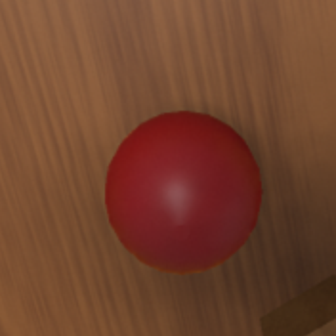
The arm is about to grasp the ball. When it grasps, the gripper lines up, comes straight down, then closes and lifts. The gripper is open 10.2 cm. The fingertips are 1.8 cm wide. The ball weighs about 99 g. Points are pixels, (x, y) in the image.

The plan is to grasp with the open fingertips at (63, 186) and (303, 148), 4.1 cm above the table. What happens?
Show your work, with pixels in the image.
Way in: clear.
The fingers overlap it by 2.6 cm from their tips.
Width at the pads: 6.5 cm
Once gripped, the pads press on it about 15° from head-on.
Weight: about 99 g
Center of mass: (183, 188), 1.3 cm horizontally from the middle of where it's gripped
The pads can hold that.
Answer: It's held firmly, and lifts cleanly.
